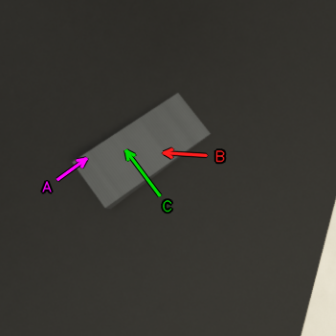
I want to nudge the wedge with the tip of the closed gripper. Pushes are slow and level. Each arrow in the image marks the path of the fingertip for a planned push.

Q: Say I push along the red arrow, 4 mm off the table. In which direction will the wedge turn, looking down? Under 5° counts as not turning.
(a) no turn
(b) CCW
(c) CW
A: b
